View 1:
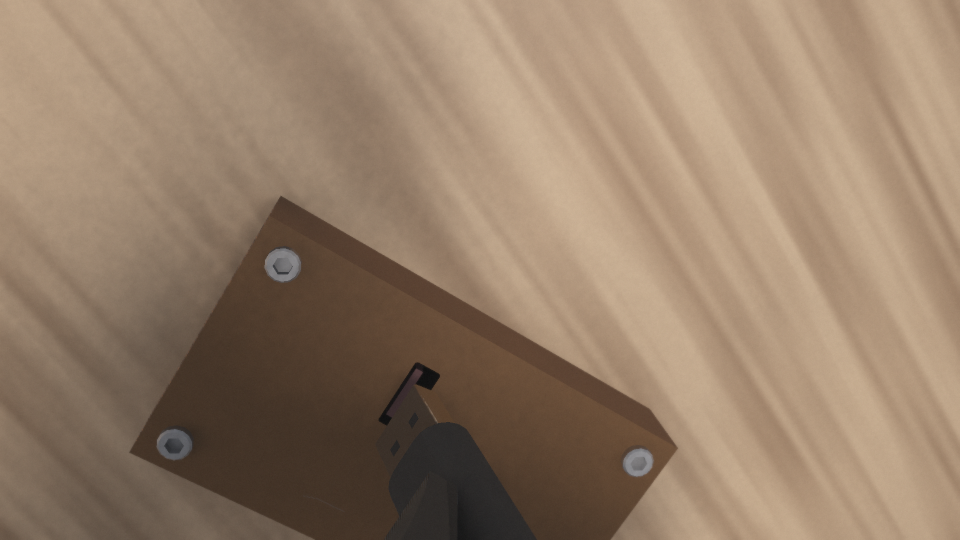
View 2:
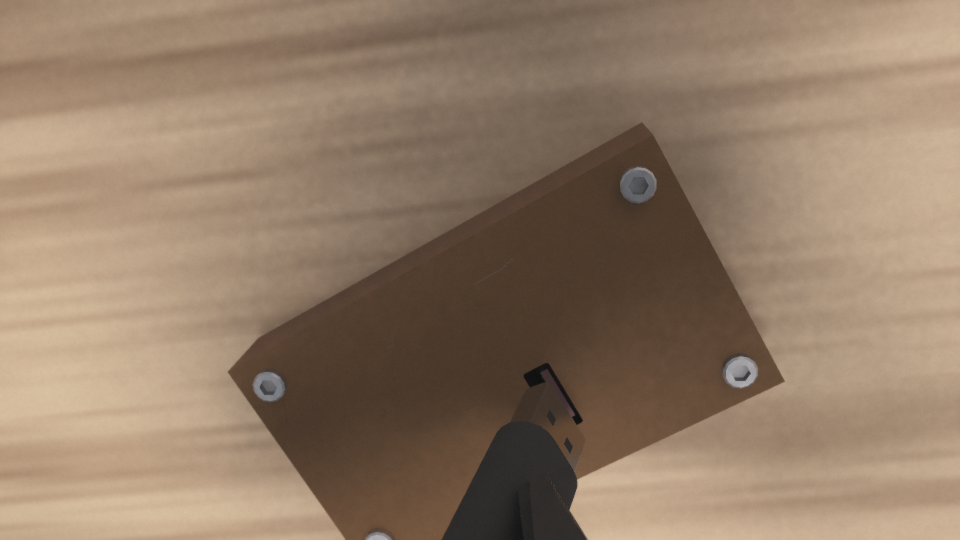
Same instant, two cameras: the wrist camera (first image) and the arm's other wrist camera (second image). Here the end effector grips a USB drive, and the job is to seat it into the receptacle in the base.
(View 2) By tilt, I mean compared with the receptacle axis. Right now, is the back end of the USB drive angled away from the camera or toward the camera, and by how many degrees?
Away from the camera, 9 degrees
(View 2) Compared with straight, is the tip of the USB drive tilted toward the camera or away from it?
The tip is tilted 9° toward the camera.
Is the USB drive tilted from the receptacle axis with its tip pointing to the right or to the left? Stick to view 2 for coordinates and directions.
Right
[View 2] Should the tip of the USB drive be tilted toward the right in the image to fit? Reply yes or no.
no
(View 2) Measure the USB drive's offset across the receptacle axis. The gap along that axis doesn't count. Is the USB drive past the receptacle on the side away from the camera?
No
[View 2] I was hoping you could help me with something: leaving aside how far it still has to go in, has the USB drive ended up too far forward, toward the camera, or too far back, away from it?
forward
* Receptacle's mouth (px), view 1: (409,397)
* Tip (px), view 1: (405,418)
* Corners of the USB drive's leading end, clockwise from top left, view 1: (413,382), (436,391), (397,452), (373,444)
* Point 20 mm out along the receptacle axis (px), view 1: (414,456)
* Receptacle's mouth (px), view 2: (553,398)
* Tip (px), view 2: (556,414)
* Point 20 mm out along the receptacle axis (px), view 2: (553,458)
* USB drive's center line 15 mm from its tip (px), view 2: (531,473)
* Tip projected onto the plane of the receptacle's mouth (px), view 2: (556,394)
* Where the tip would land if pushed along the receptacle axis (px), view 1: (403,397)
